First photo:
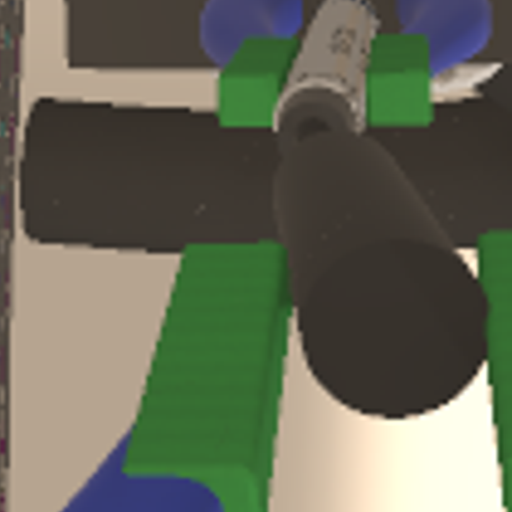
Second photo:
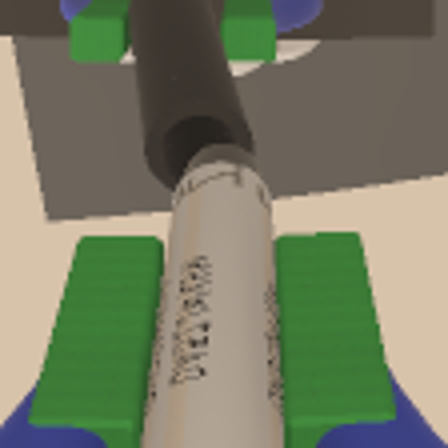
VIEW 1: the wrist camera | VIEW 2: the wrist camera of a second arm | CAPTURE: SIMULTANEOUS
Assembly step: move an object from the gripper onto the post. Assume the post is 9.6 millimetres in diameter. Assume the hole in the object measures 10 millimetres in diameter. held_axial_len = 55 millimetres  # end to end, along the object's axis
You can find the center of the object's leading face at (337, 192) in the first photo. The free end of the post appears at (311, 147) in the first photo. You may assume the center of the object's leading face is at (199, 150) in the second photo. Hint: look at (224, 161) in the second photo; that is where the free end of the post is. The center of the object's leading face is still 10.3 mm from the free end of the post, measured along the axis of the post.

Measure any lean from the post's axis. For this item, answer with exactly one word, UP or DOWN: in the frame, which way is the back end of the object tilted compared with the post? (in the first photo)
UP
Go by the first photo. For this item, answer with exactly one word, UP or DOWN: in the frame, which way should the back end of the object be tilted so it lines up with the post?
DOWN
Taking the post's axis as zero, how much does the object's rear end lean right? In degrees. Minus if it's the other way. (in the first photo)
7
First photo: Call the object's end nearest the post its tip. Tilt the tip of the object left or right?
Right
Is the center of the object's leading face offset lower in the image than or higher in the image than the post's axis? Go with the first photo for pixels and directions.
lower
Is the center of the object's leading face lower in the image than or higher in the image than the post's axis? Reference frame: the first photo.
lower
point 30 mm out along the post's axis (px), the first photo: (291, 216)
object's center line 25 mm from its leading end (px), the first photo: (359, 243)
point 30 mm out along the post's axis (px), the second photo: (227, 81)
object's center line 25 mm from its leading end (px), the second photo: (183, 78)
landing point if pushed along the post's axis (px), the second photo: (196, 182)
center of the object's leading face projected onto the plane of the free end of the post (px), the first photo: (341, 170)
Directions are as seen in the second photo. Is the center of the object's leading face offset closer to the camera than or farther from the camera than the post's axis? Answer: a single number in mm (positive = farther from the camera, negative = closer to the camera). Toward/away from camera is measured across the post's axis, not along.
3.1
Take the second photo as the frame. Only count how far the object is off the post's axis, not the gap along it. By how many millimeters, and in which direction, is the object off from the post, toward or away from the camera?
3.1 mm away from the camera
